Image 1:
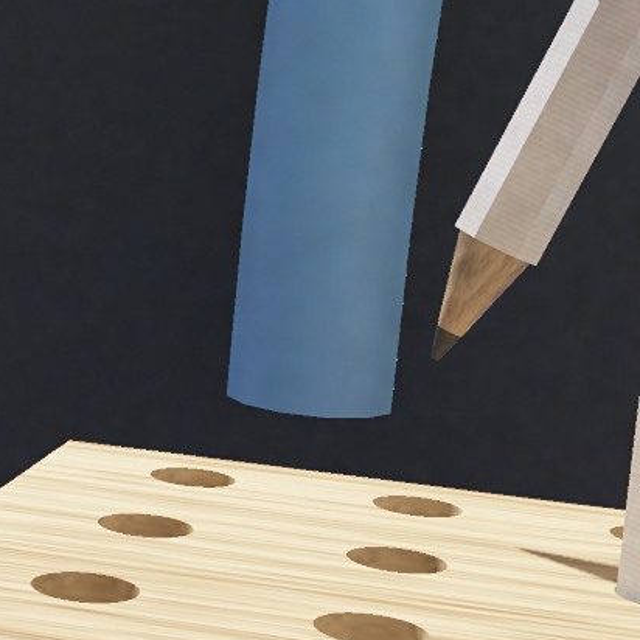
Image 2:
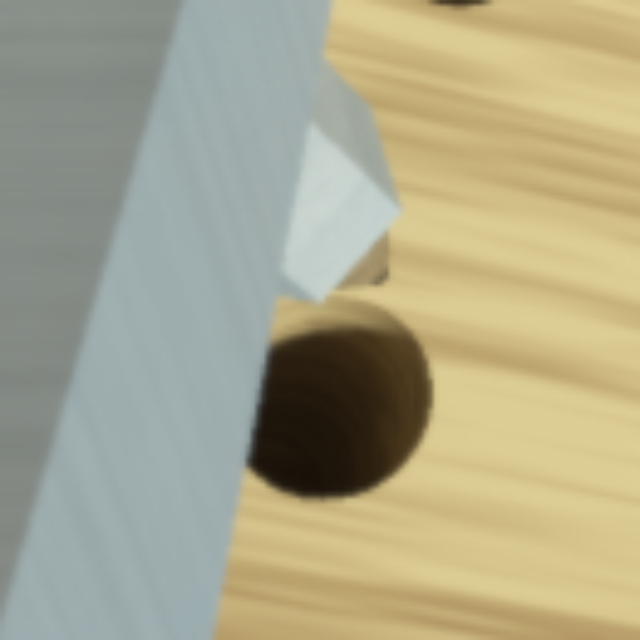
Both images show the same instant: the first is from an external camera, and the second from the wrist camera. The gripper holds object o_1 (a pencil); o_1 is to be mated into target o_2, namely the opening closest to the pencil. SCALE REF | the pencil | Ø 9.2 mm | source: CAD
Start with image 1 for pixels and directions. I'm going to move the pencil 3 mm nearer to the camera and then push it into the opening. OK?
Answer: Not yet. That move goes the wrong way. Tilt the pencil's top 22° to the left, pivoting on its leading end. Move the pencil 3 mm further from the camera. Then push it straight in.
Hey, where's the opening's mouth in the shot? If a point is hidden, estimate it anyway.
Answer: (417, 506)
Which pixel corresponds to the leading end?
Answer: (434, 358)
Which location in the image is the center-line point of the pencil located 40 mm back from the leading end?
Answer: (623, 8)
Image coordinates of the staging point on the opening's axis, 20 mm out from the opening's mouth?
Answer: (436, 322)
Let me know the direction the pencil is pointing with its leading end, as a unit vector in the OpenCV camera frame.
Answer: [-0.42, 0.88, 0.22]
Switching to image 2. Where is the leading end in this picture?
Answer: (378, 274)
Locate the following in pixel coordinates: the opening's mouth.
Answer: (329, 397)
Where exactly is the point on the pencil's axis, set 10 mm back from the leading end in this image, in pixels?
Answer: (312, 216)
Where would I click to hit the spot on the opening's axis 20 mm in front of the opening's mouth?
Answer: (381, 319)
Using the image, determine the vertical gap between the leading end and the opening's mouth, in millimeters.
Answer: 17 mm
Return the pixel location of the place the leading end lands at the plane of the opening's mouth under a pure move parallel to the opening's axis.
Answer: (335, 342)
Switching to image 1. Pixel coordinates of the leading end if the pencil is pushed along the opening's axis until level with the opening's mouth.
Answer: (418, 511)
